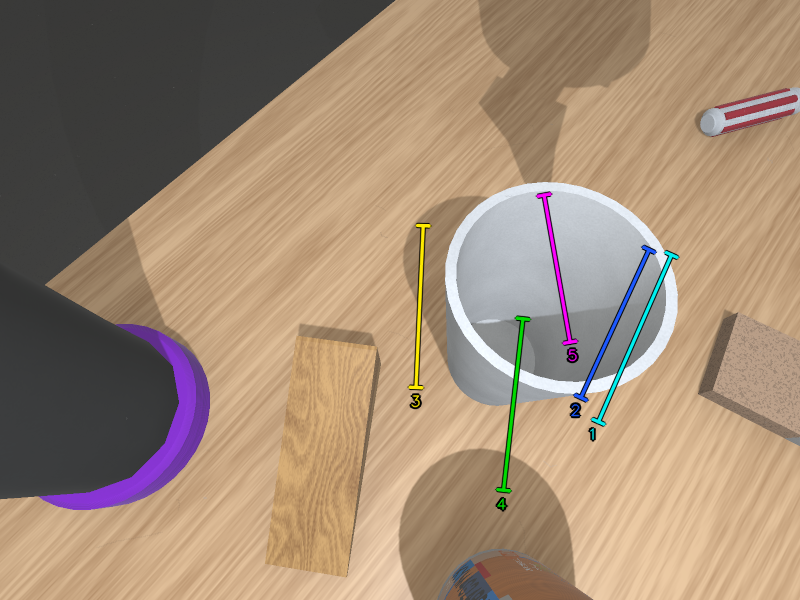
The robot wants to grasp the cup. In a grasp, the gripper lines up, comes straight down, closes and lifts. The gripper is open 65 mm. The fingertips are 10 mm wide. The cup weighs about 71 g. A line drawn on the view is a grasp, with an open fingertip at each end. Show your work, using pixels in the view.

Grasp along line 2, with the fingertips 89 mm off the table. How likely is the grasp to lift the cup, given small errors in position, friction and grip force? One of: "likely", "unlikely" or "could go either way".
Open fingertips: (580, 397) and (649, 249)
Way in: a finger hits the cup at (596, 390).
Answer: unlikely
